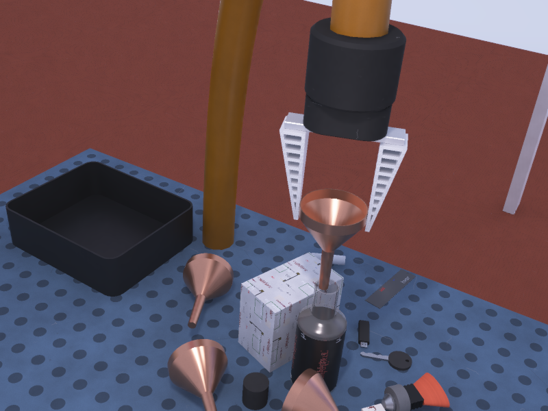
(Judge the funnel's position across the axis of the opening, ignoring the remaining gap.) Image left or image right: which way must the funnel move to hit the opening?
Image right

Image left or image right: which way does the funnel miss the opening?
Image left

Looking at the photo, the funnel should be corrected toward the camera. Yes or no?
No

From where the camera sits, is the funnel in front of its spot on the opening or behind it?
in front
